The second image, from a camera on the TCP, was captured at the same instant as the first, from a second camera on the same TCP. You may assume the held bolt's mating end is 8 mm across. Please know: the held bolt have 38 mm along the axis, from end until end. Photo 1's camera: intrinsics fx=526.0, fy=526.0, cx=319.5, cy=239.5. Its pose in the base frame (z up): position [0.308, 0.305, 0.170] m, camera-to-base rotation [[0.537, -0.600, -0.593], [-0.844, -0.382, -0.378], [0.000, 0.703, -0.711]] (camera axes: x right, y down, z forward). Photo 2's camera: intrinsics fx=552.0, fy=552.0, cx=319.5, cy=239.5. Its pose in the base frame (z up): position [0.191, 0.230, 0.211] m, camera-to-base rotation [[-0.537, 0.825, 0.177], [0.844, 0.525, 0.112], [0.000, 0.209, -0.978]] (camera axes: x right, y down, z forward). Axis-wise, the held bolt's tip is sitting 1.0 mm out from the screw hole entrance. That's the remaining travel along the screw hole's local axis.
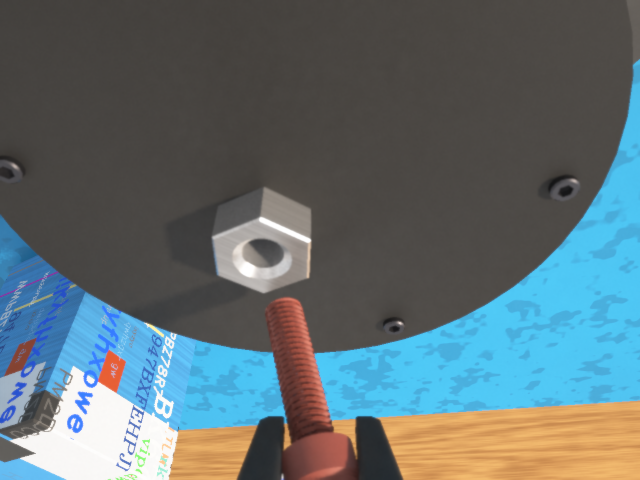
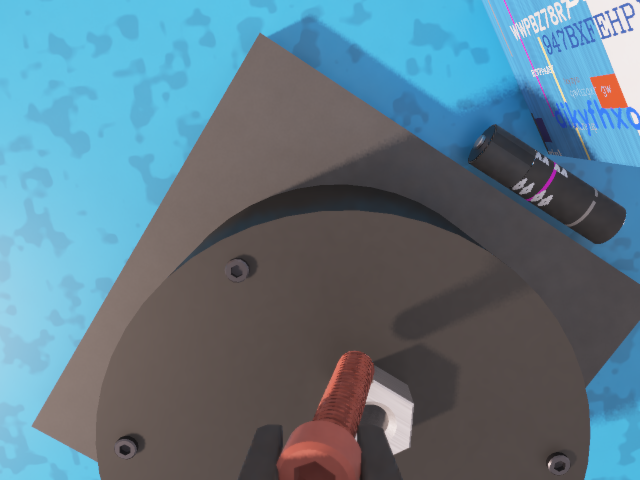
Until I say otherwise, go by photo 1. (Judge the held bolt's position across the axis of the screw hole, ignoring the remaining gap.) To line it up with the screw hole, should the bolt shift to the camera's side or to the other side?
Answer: the camera's side

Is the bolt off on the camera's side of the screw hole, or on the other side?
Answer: the other side

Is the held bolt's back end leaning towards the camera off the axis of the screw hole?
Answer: yes

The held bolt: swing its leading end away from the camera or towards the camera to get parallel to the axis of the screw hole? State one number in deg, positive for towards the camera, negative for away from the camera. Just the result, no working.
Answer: +3

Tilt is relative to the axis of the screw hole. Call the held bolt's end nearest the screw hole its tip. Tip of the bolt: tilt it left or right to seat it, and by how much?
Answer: Right by 13°
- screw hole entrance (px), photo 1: [262, 259]
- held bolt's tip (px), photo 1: [283, 309]
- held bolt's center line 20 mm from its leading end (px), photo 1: [302, 392]
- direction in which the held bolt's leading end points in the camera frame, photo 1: [-0.23, -0.67, 0.71]
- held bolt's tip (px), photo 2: [356, 367]
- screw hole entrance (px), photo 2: [370, 425]
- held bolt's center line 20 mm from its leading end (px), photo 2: [338, 417]
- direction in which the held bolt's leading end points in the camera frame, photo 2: [0.23, -0.23, 0.95]
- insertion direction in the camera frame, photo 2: [0.00, -0.21, 0.98]
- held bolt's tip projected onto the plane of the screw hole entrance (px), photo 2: [356, 365]
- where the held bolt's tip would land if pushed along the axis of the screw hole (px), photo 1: [283, 305]
